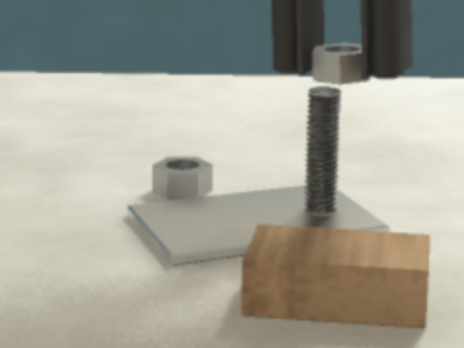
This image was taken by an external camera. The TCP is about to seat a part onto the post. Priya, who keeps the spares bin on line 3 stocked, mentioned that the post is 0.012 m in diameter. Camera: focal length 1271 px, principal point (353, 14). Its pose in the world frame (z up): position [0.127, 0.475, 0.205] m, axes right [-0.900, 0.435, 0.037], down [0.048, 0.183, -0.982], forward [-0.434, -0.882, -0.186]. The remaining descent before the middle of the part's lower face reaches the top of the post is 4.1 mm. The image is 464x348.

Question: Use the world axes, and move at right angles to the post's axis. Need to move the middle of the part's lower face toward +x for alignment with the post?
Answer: Yes
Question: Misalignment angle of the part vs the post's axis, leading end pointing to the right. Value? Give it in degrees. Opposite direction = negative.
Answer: 3
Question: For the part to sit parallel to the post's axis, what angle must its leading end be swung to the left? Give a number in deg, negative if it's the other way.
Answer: 3
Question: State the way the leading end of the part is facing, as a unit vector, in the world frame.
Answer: [-0.03, 0.05, -1.00]
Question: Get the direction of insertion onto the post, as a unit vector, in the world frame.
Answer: [0.00, 0.00, -1.00]
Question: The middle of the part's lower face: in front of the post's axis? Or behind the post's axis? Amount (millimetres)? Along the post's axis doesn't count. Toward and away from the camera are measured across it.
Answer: Can't tell exactly from this view: probably between 1.0 mm in front and 10.0 mm behind. I'd look again from closer, or from another side.
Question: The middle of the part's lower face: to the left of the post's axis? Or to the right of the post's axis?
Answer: Right
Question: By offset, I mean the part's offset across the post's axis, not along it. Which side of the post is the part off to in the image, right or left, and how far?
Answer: Right, 6.0 mm
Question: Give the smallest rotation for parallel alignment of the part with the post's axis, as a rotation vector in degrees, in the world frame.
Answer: [-3, -2, 0]
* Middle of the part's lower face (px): (342, 78)
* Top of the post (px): (324, 90)
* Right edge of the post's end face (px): (341, 90)
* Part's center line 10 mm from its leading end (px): (342, 49)
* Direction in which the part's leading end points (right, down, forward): [0.01, 0.99, 0.16]
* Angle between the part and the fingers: 0°
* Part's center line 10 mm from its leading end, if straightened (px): (343, 49)
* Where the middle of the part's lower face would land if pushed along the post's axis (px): (342, 89)
